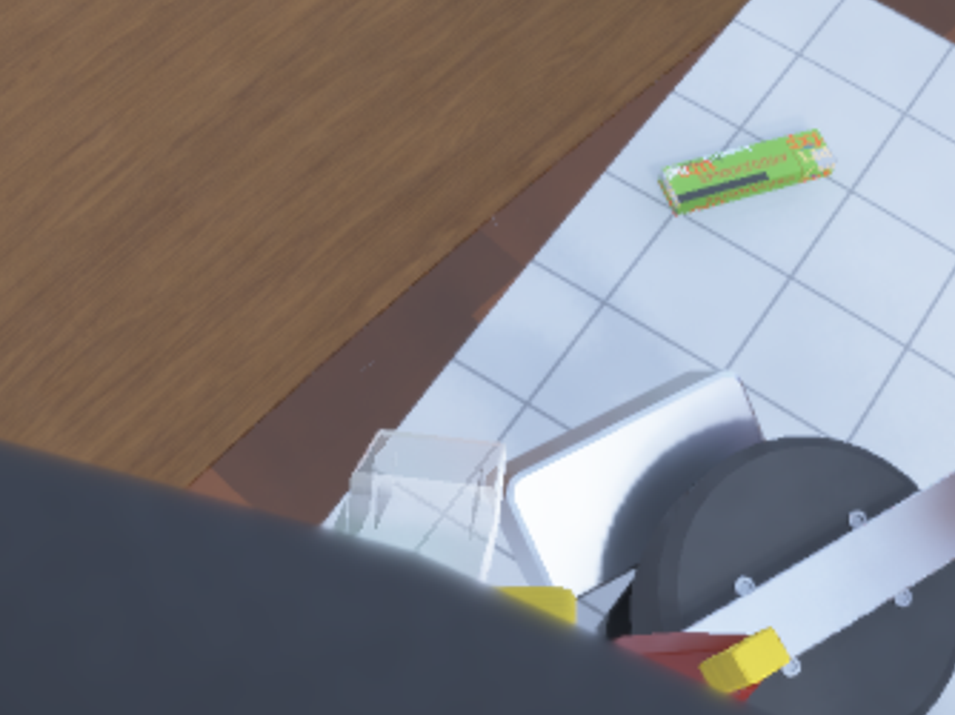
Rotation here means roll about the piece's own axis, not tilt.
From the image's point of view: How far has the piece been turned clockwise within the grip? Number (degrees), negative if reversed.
6
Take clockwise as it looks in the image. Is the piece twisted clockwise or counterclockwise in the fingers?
clockwise
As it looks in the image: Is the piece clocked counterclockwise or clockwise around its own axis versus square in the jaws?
clockwise
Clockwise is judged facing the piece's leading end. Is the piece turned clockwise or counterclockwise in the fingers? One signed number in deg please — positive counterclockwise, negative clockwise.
6
